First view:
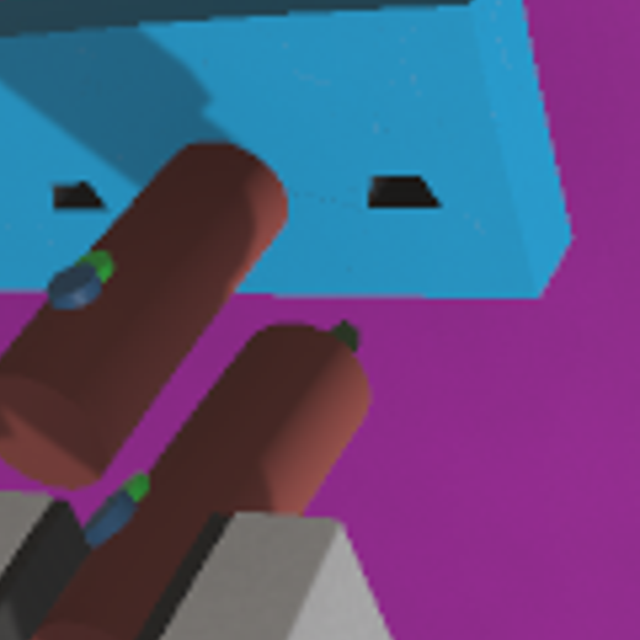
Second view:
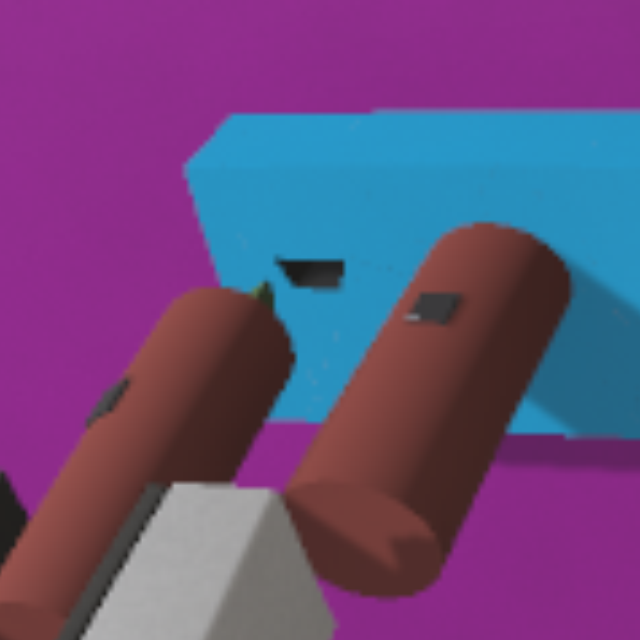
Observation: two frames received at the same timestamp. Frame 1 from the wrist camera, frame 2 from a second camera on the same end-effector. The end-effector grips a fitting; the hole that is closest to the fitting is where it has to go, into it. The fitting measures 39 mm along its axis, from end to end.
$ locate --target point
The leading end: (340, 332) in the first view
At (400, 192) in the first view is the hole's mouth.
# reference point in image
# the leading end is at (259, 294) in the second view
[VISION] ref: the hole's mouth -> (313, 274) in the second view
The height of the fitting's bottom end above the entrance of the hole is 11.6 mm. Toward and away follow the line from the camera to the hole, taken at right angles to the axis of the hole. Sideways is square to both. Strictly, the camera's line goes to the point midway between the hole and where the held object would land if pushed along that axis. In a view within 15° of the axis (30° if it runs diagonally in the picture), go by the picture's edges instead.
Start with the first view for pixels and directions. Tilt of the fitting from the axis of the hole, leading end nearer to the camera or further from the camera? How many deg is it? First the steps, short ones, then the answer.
Leading end at (340, 332)
30 mm back along its center line: (161, 589)
If it were straight, that would be at (175, 600)
The difference has a component of 1.0 px nearer to the camera
At about 7.35 px/mm, that's 1.0 / 7.35 = 0.1 mm
Its tail end leans asin(0.1 / 30) = 0° that way
Final answer: 0 degrees
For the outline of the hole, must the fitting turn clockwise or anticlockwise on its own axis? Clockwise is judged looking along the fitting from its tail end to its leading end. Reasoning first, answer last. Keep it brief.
Across its leading end, its midline runs from (335, 325) to (345, 338)
Matched to the hole, that would run from (338, 325) to (342, 339)
So it's rolled about 29° anticlockwise
Final answer: Clockwise
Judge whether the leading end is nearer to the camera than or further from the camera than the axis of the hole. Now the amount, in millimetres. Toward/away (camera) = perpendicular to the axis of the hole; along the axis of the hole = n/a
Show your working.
The first view: leading end at (340, 332), hole at (400, 192)
The second view: leading end at (259, 294), hole at (313, 274)
Let g be the gap along the axis, d the offset away from the first view's camera, and s the offset to the right in the first view
s ≈ 2.7 mm
In the first view it looks 12.1 mm out along the axis: 0.67 g + 0.74 d - 0.01 s = 12.1
In the second view it looks 4.0 mm out along the axis: 0.7 g - 0.71 d = 4.0
Solving: g = 11.6 mm, d = 5.8 mm
Final answer: 5.8 mm further
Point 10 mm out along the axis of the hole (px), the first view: (350, 260)
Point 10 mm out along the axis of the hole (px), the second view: (265, 342)
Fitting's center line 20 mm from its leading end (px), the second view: (155, 463)
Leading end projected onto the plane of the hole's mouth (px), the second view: (317, 216)
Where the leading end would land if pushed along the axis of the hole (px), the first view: (395, 250)
